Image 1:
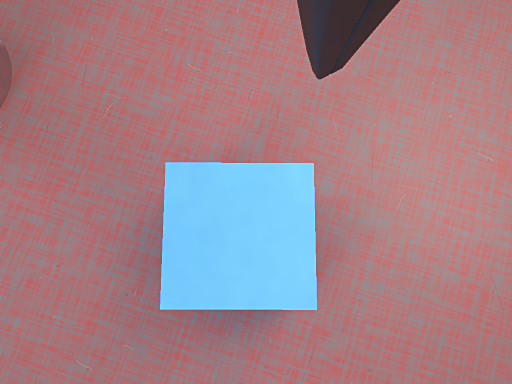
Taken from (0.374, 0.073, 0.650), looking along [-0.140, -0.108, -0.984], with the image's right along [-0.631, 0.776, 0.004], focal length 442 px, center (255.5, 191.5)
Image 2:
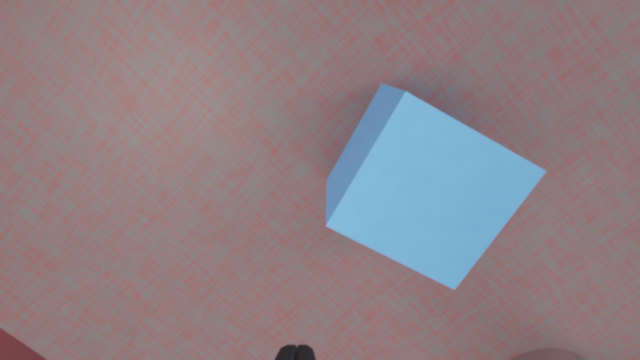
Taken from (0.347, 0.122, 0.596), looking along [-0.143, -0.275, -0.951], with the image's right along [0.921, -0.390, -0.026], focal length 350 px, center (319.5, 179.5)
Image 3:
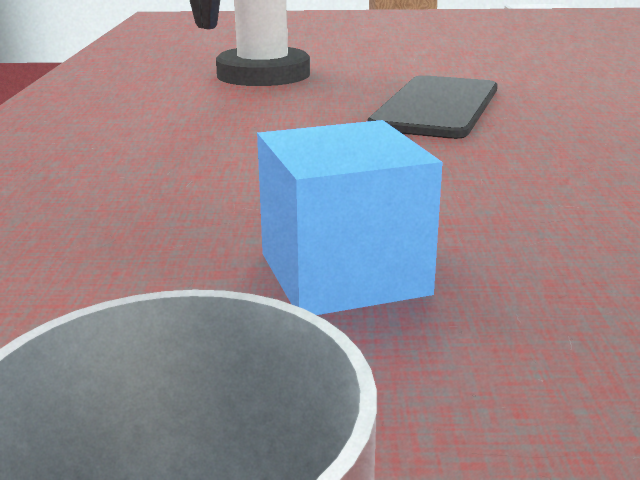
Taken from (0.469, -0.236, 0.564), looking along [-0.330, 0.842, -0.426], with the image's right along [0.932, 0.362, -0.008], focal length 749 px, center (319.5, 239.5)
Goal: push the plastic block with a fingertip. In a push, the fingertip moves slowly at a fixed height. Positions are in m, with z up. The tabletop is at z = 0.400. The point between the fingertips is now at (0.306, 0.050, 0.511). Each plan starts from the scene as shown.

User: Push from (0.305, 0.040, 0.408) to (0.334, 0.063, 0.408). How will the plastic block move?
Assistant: It slides, and turns clockwise by about 15° (seen from above).

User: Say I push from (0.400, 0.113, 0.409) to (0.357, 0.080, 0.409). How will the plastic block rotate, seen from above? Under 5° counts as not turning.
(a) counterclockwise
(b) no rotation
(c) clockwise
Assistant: a

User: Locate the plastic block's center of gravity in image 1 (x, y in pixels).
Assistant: (241, 239)

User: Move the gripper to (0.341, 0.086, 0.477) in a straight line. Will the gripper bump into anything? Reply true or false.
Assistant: false

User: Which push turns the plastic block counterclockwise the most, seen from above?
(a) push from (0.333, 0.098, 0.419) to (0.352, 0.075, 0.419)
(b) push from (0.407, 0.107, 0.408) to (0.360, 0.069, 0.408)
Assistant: (b)

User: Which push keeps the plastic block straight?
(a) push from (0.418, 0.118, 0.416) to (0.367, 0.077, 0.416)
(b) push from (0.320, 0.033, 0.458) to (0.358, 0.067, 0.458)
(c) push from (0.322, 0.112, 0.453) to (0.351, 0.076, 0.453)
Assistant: (c)

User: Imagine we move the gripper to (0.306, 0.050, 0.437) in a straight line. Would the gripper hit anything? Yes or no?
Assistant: No

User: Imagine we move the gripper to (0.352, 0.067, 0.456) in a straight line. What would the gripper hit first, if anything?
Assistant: The plastic block

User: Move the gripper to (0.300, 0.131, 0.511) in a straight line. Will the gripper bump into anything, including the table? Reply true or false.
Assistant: false
